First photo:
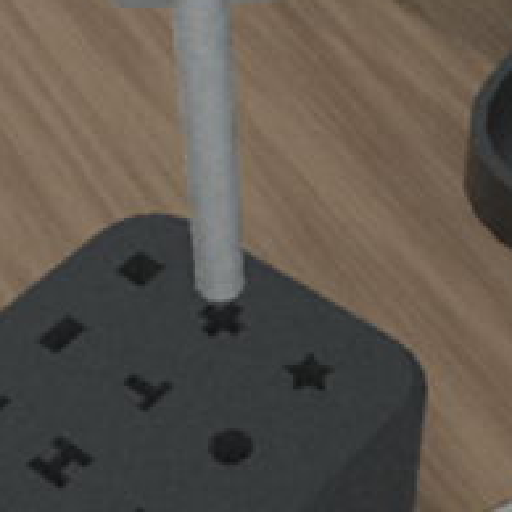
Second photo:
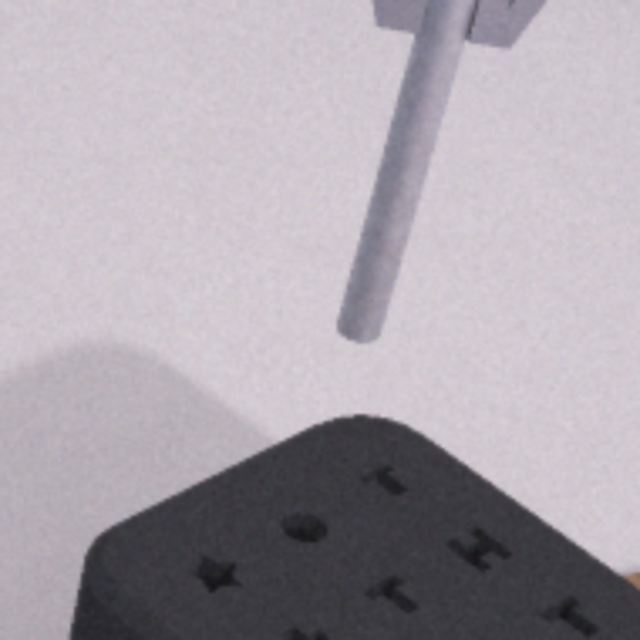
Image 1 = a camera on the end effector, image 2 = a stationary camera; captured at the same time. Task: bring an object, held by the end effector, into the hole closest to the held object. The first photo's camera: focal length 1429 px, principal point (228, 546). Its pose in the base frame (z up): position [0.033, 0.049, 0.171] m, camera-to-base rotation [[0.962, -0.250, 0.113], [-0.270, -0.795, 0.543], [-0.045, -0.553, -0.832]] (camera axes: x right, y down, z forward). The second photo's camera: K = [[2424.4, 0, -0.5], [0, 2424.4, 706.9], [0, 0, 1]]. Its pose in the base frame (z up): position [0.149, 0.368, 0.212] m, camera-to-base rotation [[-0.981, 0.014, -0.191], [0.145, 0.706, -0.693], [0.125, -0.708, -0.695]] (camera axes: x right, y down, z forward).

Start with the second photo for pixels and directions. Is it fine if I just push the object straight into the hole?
Yes. It's lined up and straight, so guide it straight in.
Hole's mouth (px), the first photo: (231, 446)
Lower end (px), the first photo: (220, 284)
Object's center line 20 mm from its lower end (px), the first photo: (209, 138)
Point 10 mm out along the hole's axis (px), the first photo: (227, 395)
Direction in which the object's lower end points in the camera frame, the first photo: [0.05, 0.55, 0.83]
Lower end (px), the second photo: (358, 329)
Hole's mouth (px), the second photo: (303, 526)
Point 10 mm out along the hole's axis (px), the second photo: (322, 461)
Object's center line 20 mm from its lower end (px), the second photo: (401, 175)
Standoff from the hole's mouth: 29.0 mm
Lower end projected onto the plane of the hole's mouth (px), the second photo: (303, 526)
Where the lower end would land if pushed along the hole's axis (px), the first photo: (231, 446)
